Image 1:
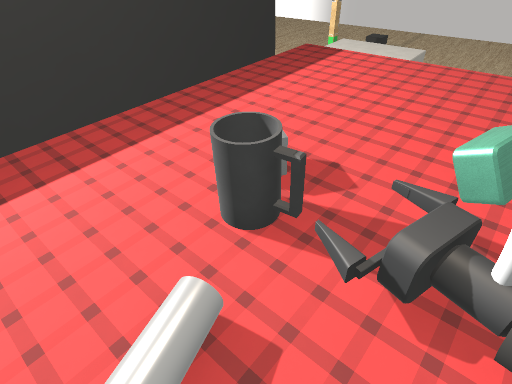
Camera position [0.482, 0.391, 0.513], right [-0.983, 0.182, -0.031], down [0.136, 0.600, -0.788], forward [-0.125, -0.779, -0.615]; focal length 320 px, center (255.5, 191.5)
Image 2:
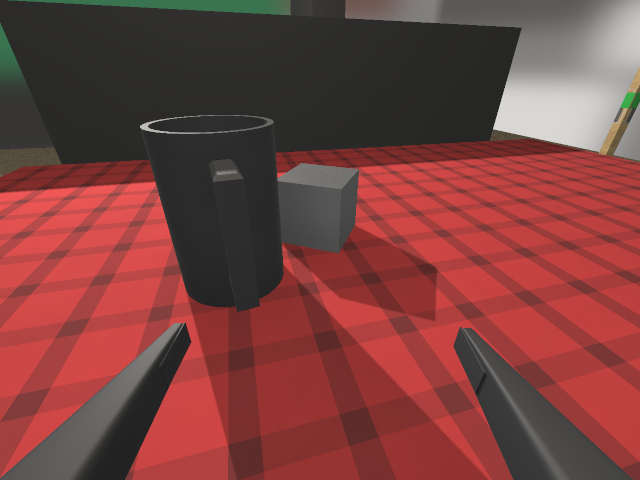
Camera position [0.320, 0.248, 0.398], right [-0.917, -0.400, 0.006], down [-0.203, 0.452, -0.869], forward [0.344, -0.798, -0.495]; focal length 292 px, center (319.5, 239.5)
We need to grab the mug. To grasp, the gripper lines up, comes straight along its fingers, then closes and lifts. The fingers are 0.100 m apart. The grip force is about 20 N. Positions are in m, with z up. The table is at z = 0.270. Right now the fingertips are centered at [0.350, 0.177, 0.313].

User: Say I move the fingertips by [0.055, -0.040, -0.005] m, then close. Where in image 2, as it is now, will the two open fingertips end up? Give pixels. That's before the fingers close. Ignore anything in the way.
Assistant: [168, 256] and [348, 259]

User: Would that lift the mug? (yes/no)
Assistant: yes

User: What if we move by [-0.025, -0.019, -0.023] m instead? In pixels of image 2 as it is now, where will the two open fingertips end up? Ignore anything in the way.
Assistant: [276, 356] and [507, 360]
